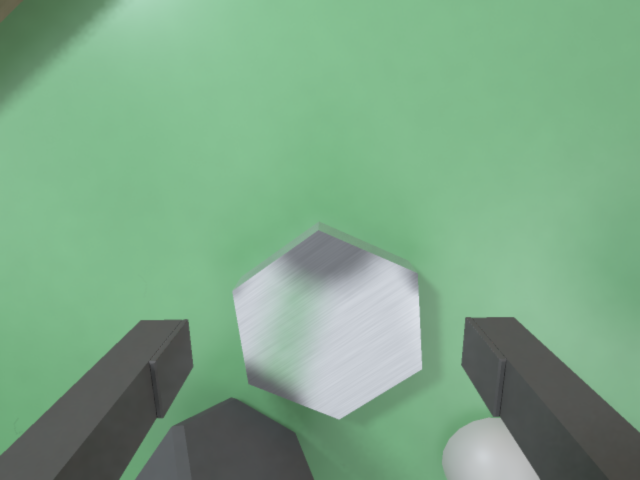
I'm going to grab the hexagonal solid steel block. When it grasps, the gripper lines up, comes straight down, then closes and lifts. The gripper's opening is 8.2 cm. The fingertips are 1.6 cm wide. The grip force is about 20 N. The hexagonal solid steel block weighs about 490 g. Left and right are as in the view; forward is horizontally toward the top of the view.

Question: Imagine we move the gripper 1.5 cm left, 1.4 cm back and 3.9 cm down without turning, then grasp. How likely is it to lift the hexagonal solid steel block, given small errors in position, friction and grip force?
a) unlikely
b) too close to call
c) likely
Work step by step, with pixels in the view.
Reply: Open fingertips: (189, 325) and (388, 324)
Their height above the table: 0.5 cm
Way in: a finger hits the hexagonal solid steel block at (397, 318).
Answer: a

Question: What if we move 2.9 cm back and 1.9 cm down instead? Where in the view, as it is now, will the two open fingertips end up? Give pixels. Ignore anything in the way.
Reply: (215, 387) and (438, 386)

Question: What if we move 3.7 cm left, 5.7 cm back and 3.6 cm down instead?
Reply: (145, 419) and (334, 418)

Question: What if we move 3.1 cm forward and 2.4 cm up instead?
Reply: (143, 272) and (514, 269)

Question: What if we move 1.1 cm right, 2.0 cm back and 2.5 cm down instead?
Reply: (248, 359) and (465, 357)
